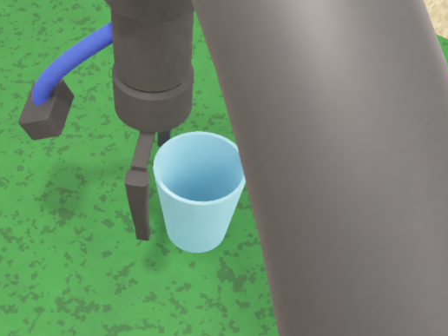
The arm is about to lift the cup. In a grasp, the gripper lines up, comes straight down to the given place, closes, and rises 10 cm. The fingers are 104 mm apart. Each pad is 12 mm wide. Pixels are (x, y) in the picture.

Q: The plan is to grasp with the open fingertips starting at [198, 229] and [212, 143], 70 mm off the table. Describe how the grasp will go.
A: It's held firmly, and lifts cleanly.
